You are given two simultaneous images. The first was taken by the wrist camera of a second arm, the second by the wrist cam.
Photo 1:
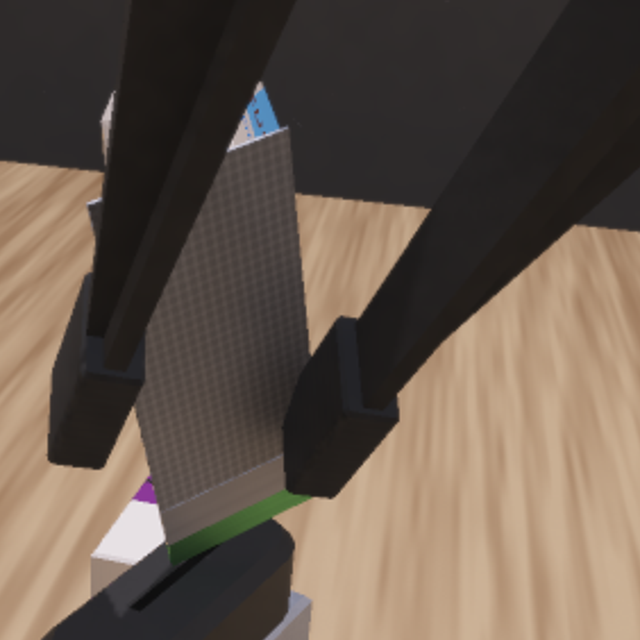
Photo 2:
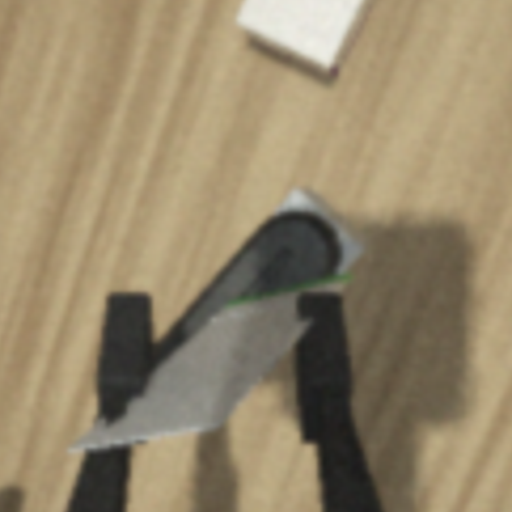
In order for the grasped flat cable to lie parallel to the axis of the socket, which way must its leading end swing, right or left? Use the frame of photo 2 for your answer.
Left
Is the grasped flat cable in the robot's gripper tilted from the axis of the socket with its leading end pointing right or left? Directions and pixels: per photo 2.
Right
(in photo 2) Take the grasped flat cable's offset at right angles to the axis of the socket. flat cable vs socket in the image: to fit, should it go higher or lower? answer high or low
low
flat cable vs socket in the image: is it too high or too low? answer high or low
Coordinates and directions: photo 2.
high
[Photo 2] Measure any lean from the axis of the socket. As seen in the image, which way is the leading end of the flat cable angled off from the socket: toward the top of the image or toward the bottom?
top
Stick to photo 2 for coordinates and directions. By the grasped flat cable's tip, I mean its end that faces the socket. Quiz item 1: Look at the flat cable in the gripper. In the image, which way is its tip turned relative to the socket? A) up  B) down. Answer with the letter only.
A
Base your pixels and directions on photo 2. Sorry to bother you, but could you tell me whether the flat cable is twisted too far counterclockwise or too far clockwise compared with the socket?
Clockwise
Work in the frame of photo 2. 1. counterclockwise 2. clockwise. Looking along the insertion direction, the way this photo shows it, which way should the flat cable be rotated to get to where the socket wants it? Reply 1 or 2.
1
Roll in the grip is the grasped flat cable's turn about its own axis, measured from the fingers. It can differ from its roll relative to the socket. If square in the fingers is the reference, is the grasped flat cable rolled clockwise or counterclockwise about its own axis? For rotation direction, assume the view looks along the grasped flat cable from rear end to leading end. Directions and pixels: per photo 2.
Counterclockwise
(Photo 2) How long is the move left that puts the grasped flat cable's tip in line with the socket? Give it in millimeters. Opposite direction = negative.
9
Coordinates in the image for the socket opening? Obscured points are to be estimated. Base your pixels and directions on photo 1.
(186, 564)
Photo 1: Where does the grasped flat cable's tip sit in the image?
(248, 526)
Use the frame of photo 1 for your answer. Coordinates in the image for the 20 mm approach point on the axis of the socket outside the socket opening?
(193, 425)
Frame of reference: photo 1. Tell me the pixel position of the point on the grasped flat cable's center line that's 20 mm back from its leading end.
(230, 415)
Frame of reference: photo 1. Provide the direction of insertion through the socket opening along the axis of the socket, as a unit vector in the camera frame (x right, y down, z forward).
[-0.07, 0.89, 0.45]
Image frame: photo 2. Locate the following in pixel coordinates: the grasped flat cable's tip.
(290, 288)
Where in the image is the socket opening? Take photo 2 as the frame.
(244, 301)
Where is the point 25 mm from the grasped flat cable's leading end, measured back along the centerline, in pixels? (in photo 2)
(233, 345)
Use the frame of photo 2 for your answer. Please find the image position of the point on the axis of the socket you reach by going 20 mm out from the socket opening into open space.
(223, 315)
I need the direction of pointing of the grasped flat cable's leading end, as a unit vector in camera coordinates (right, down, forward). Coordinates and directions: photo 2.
[0.40, -0.39, 0.83]
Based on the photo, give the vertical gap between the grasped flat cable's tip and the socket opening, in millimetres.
4
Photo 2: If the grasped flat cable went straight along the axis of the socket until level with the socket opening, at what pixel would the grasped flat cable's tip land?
(292, 286)
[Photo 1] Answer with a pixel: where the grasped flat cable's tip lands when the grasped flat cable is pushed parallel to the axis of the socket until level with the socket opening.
(247, 549)
